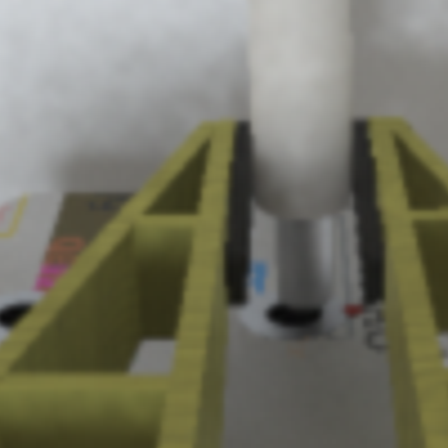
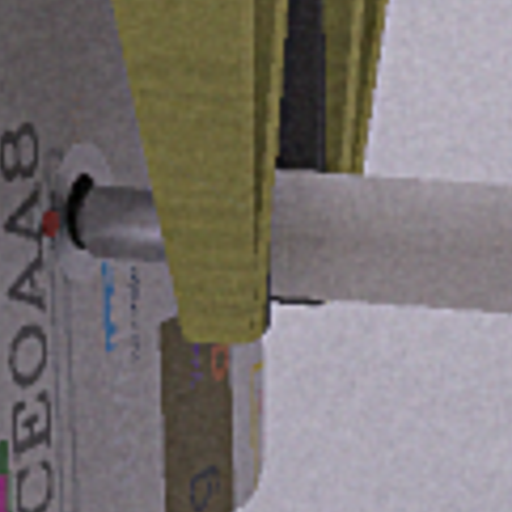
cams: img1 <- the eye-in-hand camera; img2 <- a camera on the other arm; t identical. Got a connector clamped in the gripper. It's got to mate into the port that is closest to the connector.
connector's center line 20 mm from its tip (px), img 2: (334, 237)
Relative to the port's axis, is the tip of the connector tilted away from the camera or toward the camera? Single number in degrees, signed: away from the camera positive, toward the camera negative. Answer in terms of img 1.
0
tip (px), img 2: (88, 220)
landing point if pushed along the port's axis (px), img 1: (306, 311)
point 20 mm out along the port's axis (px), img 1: (289, 124)
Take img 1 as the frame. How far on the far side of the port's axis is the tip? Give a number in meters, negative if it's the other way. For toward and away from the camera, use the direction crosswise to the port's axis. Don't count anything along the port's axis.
+0.0005
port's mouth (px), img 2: (82, 211)
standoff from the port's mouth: 0.0010 m
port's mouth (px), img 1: (294, 313)
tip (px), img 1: (305, 302)
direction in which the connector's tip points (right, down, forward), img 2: [-0.96, -0.09, 0.27]
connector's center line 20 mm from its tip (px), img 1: (301, 111)
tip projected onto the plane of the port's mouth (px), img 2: (75, 220)
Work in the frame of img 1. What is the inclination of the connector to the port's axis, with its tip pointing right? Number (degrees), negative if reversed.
0
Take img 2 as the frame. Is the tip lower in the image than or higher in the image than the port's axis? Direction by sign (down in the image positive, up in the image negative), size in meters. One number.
+0.0007
